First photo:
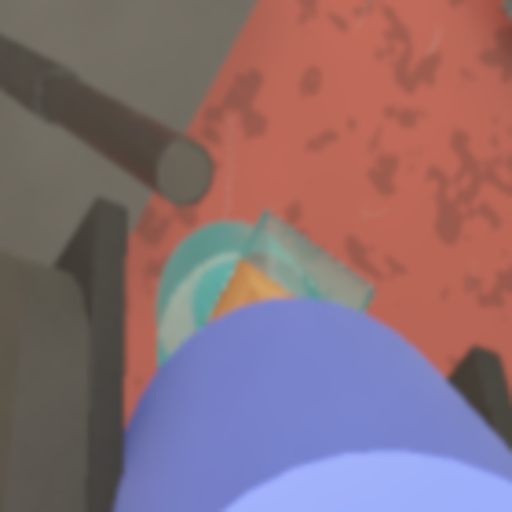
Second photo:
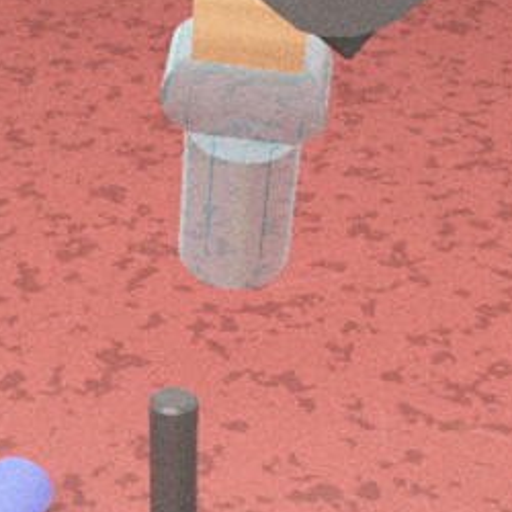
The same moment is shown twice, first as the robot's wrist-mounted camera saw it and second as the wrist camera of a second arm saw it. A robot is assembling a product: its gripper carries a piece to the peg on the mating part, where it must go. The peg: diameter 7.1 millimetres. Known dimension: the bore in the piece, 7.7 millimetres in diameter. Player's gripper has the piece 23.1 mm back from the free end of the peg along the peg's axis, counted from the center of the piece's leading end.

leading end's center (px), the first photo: (231, 307)
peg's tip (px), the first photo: (187, 174)
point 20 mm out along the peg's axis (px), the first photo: (249, 211)
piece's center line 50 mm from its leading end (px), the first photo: (278, 450)
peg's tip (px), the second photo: (173, 397)
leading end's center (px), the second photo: (233, 251)
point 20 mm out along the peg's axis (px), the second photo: (173, 272)
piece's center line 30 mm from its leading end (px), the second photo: (248, 77)
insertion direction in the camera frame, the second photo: [-0.04, 0.83, 0.55]
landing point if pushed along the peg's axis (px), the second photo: (230, 396)
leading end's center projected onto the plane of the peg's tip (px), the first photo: (160, 248)
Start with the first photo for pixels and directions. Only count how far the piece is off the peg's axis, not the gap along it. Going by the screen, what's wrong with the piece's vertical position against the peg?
It's low
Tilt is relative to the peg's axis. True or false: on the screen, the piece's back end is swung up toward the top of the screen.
True
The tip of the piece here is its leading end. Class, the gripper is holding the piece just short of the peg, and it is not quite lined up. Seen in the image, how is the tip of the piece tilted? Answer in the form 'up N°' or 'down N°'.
down 6°
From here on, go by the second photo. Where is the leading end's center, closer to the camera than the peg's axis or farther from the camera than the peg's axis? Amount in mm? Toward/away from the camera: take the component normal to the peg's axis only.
farther, 0.5 mm
